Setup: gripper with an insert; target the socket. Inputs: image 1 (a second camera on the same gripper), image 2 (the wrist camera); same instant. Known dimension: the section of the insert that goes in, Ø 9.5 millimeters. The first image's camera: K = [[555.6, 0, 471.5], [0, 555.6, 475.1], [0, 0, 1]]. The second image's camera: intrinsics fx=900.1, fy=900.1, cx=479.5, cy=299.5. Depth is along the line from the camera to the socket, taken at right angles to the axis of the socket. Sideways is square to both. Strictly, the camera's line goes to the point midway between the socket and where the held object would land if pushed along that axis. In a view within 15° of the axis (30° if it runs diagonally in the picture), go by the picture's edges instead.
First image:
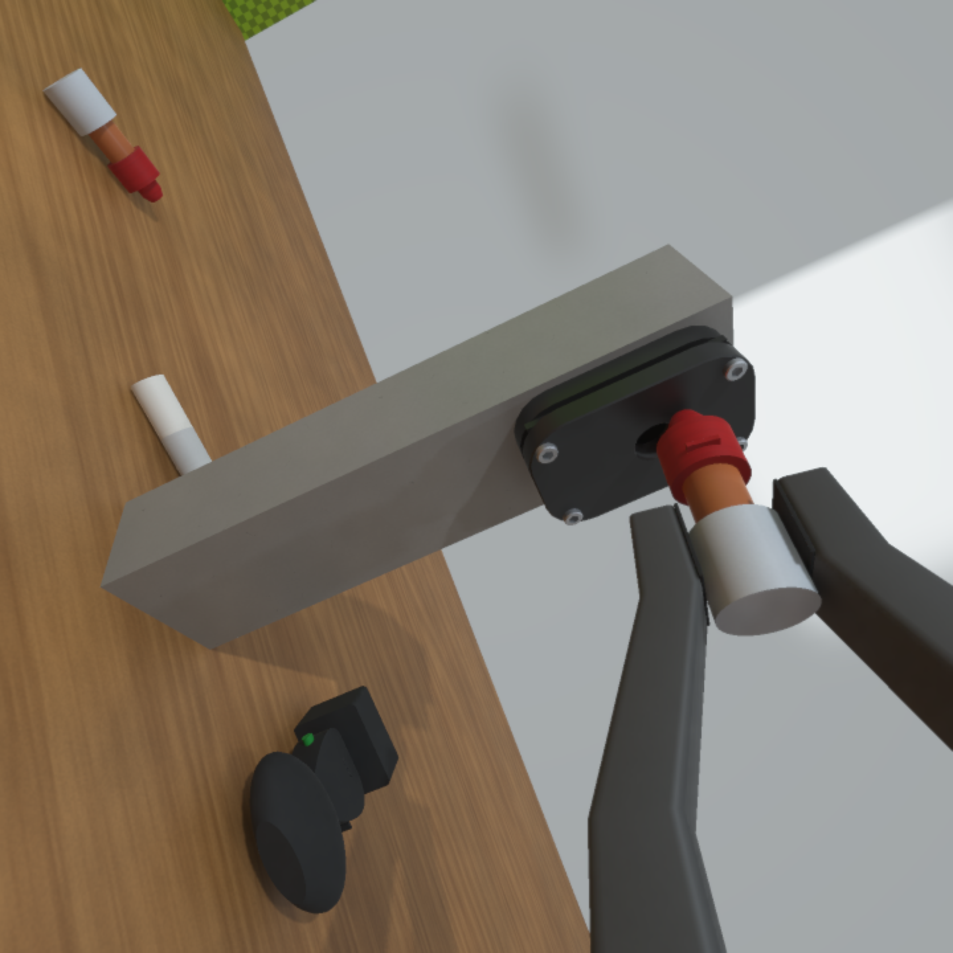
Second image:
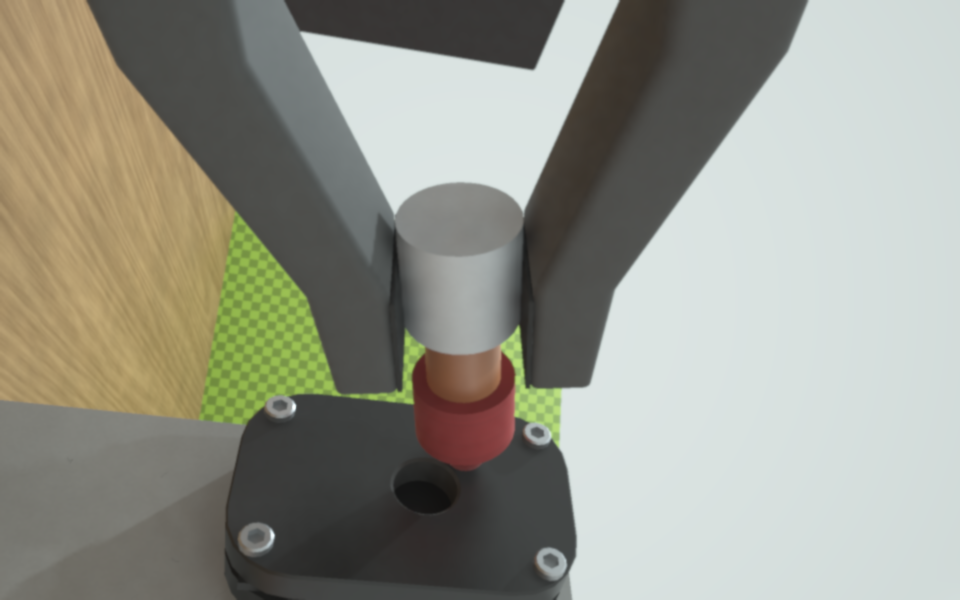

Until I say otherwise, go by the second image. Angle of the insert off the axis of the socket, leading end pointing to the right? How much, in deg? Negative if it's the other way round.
11

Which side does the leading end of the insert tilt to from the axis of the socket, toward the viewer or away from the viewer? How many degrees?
2° away

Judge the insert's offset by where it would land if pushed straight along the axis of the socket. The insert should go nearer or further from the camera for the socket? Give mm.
Nearer, 6.8 mm.

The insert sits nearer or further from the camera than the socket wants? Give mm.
Further, 6.8 mm.
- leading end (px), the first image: (683, 419)
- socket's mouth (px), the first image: (656, 442)
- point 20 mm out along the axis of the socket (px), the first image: (698, 500)
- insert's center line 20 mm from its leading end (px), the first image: (711, 484)
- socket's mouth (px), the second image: (425, 485)
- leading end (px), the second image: (465, 456)
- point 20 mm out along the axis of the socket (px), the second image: (446, 404)
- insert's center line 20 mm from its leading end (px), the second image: (463, 373)
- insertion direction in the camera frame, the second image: [-0.19, 0.75, 0.64]
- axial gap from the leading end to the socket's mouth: 1.7 mm
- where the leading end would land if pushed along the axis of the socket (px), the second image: (463, 462)
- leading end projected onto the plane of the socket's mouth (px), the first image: (680, 415)

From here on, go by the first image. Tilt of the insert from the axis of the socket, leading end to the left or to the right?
right

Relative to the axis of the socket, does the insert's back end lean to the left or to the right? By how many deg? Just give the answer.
11° left
